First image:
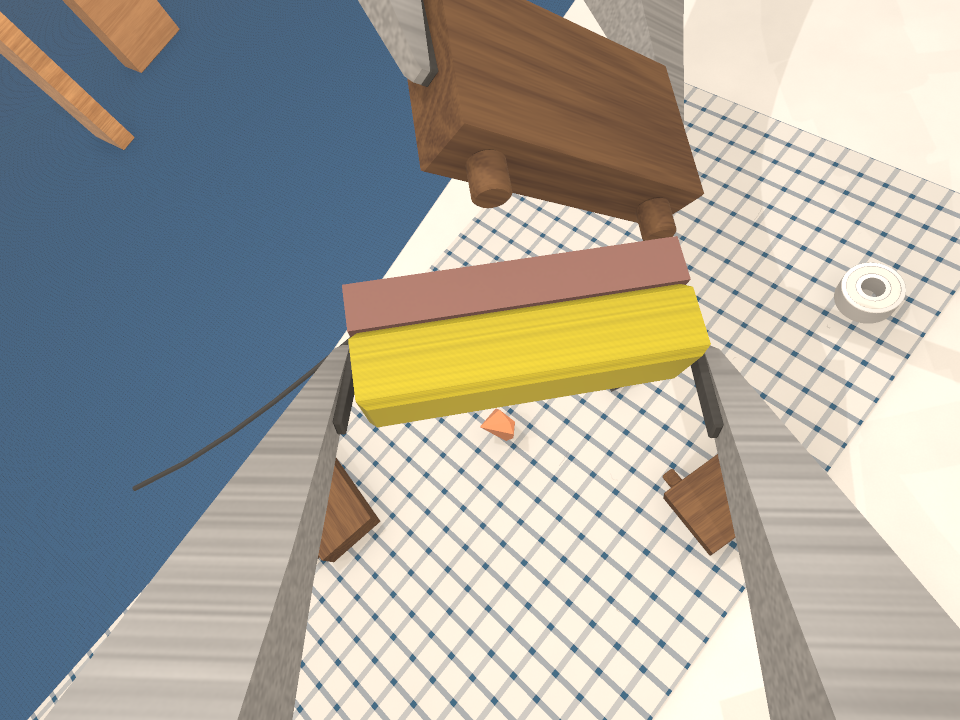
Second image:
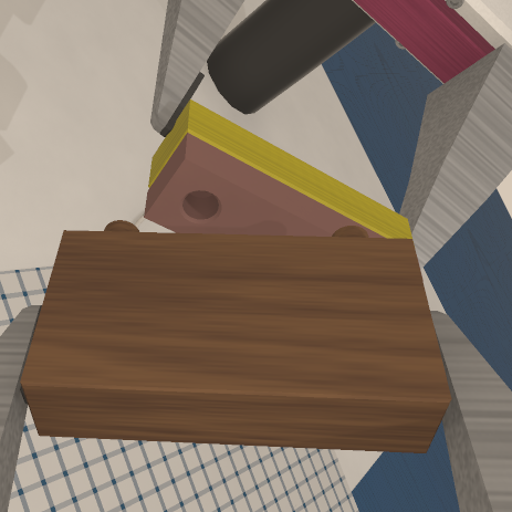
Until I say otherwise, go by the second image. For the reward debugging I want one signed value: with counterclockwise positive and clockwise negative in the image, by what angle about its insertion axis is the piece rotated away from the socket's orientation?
31°
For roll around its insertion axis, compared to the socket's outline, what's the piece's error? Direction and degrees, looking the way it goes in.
Counterclockwise 31°
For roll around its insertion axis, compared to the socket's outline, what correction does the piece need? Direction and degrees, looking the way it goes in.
Clockwise 31°
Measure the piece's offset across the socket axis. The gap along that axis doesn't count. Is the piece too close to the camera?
Yes.
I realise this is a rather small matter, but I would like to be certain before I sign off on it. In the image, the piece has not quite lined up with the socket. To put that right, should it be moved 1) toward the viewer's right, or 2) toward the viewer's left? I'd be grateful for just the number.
1
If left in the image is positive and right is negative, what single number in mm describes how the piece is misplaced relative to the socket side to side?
+11 mm
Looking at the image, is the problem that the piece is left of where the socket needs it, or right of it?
It's left of it.
